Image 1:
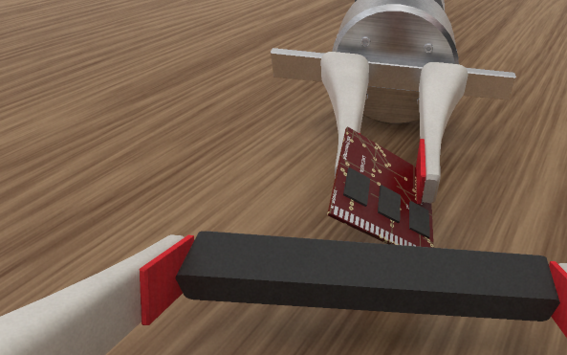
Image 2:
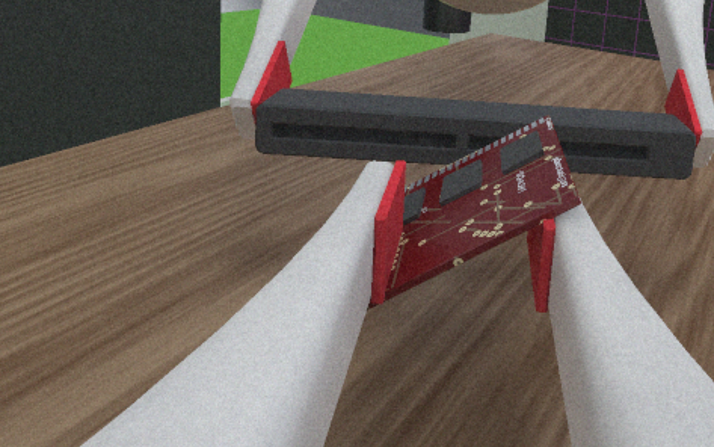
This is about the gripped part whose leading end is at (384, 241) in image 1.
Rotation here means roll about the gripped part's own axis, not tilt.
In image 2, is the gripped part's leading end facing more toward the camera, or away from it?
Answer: away
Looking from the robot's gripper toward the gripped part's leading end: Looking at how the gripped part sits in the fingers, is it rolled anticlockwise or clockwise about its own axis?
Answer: anticlockwise
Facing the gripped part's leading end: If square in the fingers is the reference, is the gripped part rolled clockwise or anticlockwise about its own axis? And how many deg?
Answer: 32 degrees clockwise
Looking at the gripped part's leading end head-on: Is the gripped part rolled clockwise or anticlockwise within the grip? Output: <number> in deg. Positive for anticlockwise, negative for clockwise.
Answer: -32
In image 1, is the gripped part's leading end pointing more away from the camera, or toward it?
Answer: toward
